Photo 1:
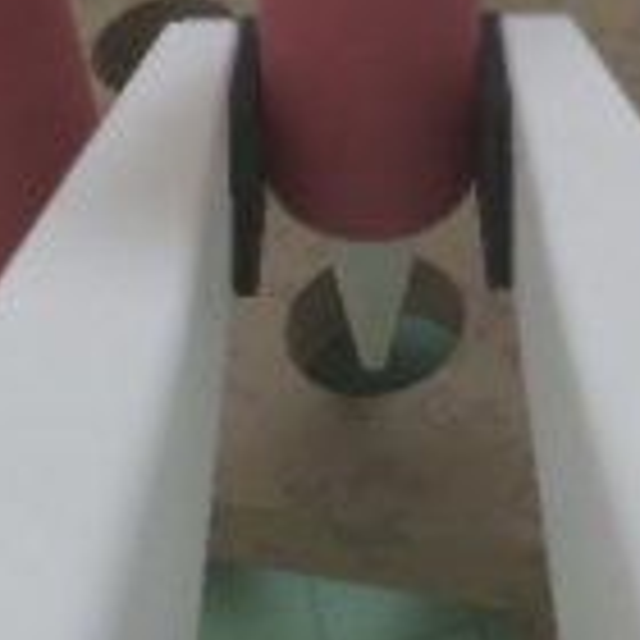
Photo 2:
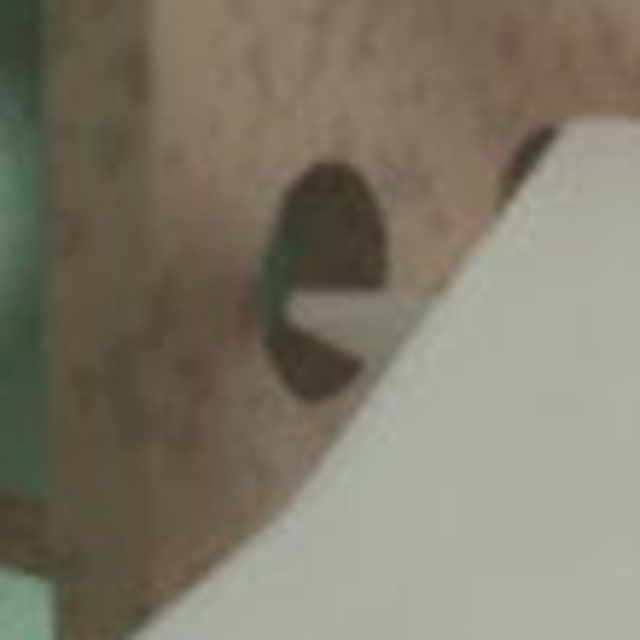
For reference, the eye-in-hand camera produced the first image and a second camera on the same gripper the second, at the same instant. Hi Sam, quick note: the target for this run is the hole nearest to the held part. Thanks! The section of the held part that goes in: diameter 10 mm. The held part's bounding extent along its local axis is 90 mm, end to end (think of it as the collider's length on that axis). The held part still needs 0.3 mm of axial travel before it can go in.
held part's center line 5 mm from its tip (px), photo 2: [366, 326]
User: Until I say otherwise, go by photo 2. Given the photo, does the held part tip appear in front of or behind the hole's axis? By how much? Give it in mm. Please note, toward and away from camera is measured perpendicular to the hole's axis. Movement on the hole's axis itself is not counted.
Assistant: in front, 3.8 mm
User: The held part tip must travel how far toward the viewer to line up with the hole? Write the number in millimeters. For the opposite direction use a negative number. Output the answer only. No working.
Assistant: -3.8
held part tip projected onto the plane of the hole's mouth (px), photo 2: [291, 307]
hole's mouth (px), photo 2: [326, 280]
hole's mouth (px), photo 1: [374, 321]
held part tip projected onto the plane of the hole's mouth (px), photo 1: [374, 362]
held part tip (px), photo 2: [295, 308]
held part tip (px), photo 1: [373, 360]
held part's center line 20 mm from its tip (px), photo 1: [371, 178]
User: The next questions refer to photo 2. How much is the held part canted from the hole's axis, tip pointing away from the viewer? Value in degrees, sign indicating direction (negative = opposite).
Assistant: -3
